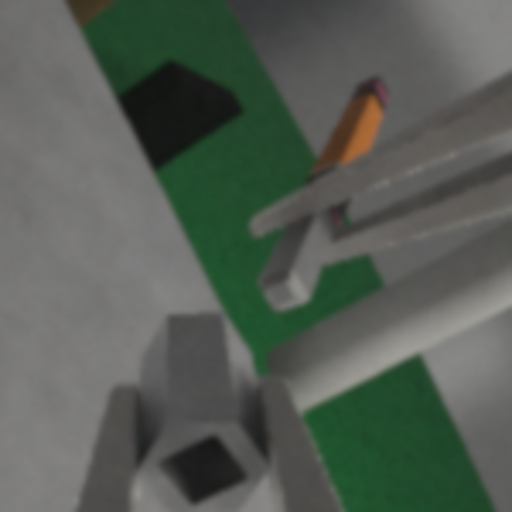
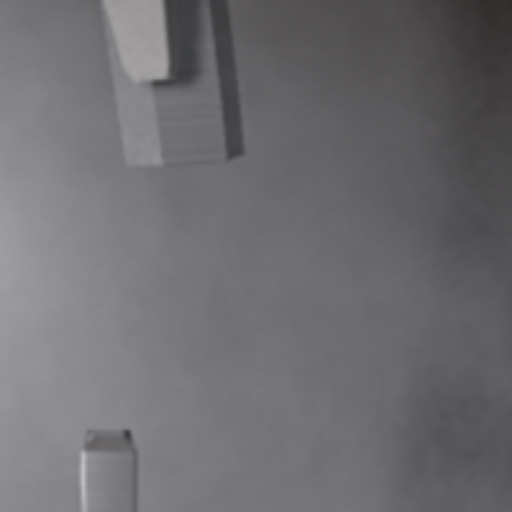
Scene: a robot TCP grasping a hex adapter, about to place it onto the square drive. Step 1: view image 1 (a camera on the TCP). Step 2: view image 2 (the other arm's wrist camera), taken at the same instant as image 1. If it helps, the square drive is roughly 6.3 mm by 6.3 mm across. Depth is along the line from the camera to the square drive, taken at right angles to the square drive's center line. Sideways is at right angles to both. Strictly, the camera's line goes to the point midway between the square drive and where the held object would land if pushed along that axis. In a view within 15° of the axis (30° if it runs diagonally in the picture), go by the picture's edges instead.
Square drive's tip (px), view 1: (281, 294)
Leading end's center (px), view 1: (196, 354)
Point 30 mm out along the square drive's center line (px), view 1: (231, 403)
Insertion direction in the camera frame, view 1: [0.28, -0.55, 0.79]
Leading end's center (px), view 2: (186, 161)
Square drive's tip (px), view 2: (108, 433)
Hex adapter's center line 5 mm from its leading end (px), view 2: (181, 119)
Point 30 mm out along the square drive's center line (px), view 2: (106, 175)
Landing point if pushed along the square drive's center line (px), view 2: (183, 434)
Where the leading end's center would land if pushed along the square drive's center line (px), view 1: (257, 245)
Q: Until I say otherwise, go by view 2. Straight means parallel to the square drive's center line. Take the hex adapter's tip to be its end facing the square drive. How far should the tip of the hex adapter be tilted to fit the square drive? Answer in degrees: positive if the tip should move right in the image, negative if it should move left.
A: -7°
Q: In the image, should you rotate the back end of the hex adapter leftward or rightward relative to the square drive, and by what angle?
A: Rightward, 7°
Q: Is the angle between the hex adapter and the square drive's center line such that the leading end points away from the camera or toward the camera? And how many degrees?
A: Away, 18°
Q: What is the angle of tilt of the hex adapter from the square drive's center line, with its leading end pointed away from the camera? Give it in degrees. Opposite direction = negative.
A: 18
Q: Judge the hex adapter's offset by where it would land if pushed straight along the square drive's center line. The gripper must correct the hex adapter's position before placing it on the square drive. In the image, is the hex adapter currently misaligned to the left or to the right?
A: To the right
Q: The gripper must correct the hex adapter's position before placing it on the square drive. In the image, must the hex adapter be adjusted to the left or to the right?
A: To the left
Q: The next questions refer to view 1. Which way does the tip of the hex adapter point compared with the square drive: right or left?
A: Left
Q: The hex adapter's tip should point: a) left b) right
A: b
